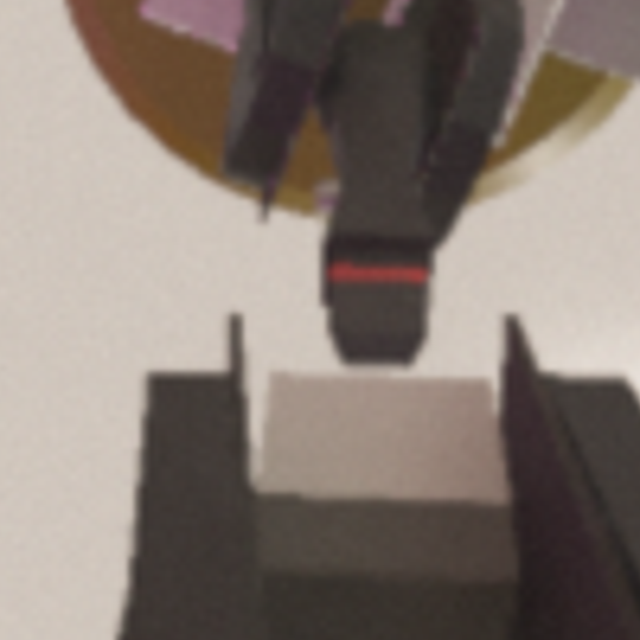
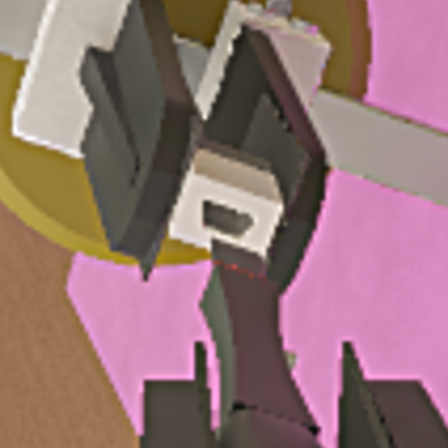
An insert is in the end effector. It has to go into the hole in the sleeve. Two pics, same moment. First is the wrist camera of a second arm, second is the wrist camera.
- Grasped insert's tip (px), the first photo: (377, 350)
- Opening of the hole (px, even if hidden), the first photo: (377, 446)
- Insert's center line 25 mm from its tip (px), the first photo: (376, 226)
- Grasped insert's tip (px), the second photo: (232, 254)
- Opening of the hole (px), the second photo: (226, 220)
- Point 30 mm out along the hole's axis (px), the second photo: (240, 296)
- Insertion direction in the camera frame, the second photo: [-0.01, -0.38, 0.93]
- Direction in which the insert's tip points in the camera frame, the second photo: [-0.01, -0.38, 0.93]
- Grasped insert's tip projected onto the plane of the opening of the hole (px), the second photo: (226, 220)
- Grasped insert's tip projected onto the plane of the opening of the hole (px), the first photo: (378, 445)

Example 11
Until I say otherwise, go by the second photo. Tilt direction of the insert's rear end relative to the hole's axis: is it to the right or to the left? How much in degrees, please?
0°
